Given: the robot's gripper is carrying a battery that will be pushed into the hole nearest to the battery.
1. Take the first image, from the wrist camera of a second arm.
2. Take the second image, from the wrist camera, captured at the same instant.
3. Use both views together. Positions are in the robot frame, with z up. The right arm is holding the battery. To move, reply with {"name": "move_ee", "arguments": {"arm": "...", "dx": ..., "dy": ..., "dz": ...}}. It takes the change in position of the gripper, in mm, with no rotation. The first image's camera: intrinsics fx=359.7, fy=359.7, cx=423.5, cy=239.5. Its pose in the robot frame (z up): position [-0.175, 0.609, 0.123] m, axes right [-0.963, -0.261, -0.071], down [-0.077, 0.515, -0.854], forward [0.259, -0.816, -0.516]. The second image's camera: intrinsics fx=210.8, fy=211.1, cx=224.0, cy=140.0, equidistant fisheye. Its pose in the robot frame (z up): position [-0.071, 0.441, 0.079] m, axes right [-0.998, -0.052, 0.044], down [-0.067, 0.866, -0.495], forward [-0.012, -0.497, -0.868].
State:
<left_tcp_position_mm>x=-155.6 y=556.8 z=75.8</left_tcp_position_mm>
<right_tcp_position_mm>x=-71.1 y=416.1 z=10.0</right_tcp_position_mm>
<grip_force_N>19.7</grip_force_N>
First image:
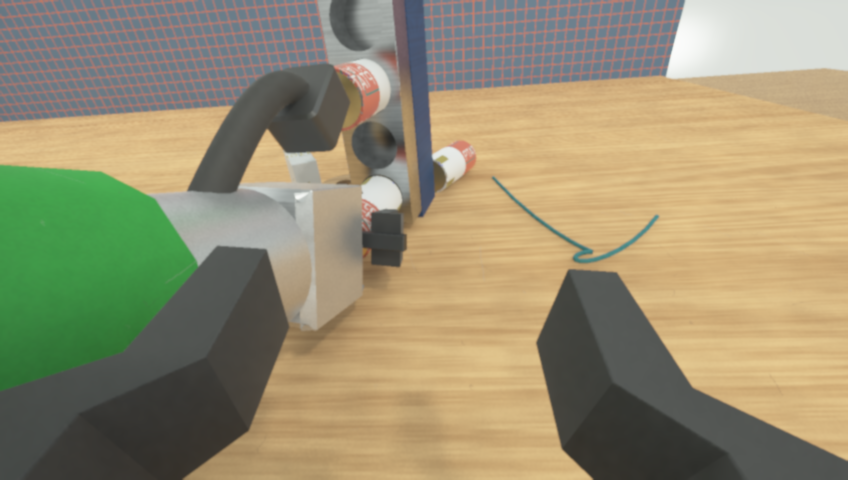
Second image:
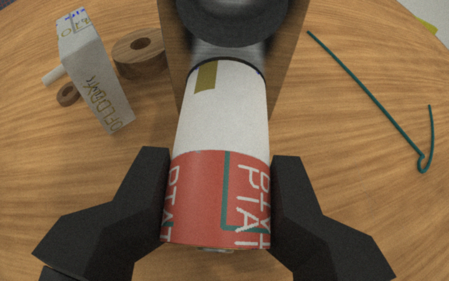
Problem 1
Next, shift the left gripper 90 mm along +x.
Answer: {"name": "move_ee", "arguments": {"arm": "left", "dx": 90.0, "dy": 0.0, "dz": 0.0}}

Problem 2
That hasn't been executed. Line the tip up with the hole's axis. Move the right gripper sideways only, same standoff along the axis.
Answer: {"name": "move_ee", "arguments": {"arm": "right", "dx": 0.2, "dy": 0.0, "dz": 0.4}}
